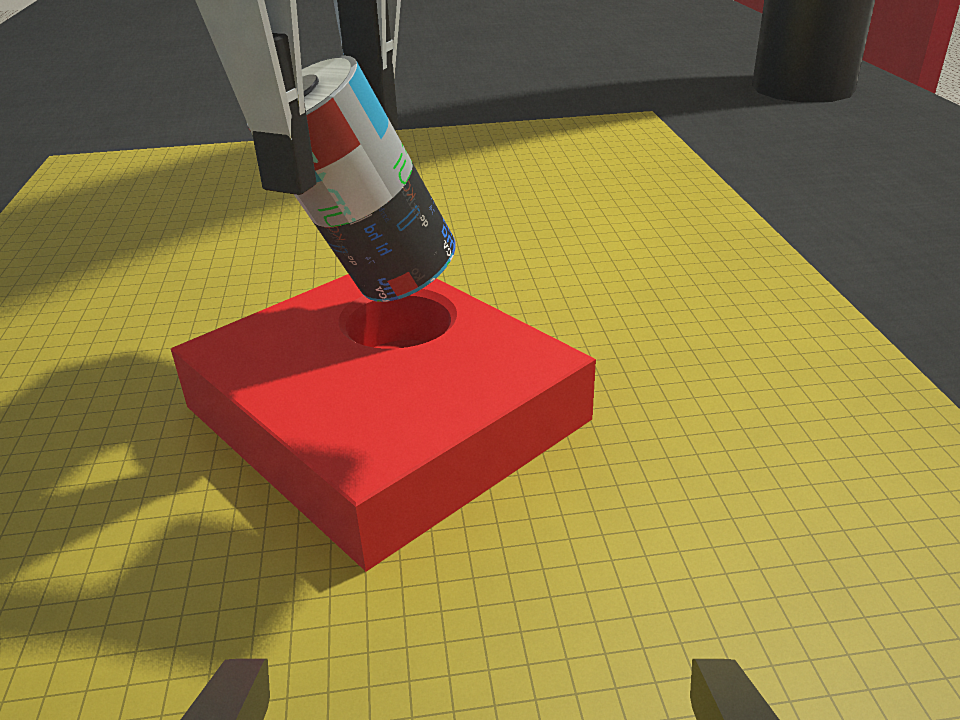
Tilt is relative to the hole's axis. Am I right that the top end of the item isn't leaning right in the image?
Yes

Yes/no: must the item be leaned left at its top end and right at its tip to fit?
no

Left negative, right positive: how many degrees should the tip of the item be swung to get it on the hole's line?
-22.8°

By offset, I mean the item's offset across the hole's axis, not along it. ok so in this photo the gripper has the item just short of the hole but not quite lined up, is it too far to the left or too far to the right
too far to the right

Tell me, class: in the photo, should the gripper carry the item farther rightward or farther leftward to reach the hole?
It should carry it farther leftward.

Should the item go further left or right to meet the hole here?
left

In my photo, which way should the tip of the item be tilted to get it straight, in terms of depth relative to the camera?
Toward the camera

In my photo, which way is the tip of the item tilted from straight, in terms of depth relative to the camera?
Away from the camera
